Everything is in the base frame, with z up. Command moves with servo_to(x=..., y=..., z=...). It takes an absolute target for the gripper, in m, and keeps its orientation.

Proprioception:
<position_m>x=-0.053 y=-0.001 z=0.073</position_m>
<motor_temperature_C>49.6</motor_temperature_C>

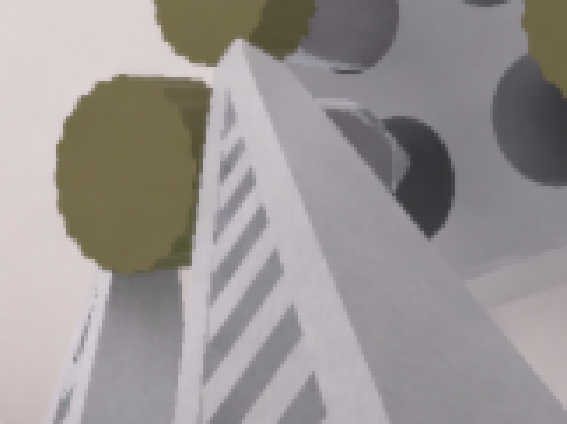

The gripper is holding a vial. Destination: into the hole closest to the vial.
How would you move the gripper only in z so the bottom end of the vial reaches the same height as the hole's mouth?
servo_to(x=-0.053, y=-0.001, z=0.073)
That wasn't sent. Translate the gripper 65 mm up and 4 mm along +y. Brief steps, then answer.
Now at x=-0.053 y=-0.001 z=0.073
Move by x=0.000 y=0.004 z=0.065
x: -0.053 + 0.000 = -0.053
y: -0.001 + 0.004 = 0.003
z: 0.073 + 0.065 = 0.138
=> servo_to(x=-0.053, y=0.003, z=0.138)
